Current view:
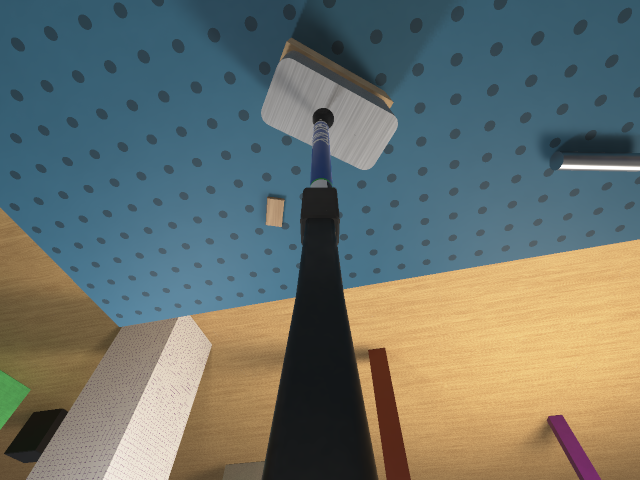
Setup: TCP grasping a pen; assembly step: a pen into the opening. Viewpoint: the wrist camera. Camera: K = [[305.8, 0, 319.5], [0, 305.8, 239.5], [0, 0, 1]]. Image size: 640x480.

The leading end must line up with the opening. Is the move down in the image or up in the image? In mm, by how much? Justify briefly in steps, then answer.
Leading end at (320, 119), opening at (323, 119)
Gap along the axis ≈ 1.4 mm
Pushed straight in, it lands at (320, 118)
Its miss has a component of 0.4 px up in the image
Scale that way ≈ 1.74 px/mm
Offset = 0.4 / 1.74 = 0.2 mm
=> Down, 0.2 mm

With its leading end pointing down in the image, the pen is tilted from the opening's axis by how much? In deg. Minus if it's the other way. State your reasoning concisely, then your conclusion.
Leading end at (320, 119)
50 mm back along its center line: (321, 150)
If it were straight, that would be at (321, 149)
The difference has a component of 0.8 px down in the image
At about 2.12 px/mm, that's 0.8 / 2.12 = 0.4 mm
Its rear end leans asin(0.4 / 50) = 0° that way
=> 0
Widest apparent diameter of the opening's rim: 23 px
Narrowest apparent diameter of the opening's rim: 22 px
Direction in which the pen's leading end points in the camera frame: [0.00, -0.60, 0.80]
